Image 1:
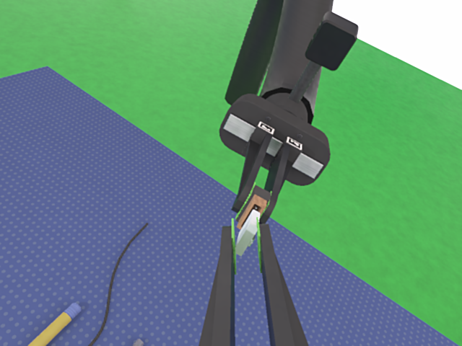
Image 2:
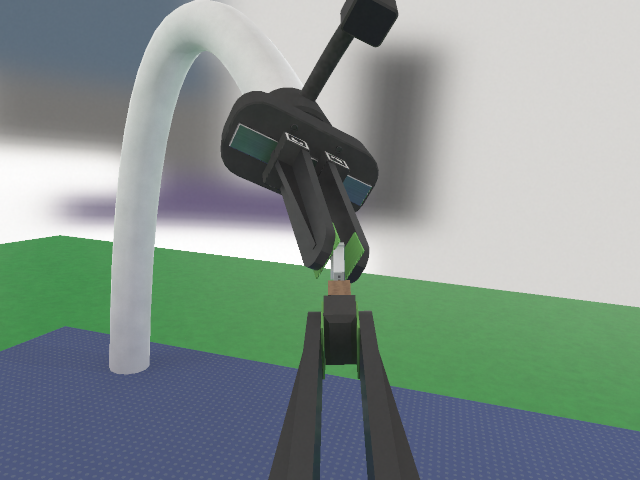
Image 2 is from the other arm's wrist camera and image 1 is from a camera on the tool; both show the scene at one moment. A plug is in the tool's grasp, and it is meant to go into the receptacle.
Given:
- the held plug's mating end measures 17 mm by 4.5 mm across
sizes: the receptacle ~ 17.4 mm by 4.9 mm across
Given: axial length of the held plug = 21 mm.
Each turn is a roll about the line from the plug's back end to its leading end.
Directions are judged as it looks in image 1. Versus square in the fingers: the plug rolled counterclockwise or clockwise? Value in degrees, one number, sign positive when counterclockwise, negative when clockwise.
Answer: -32
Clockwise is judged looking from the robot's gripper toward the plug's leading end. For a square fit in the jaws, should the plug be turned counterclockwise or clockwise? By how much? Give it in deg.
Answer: Counterclockwise, 32°
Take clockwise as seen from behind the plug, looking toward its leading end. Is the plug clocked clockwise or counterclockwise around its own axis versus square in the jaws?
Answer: Clockwise
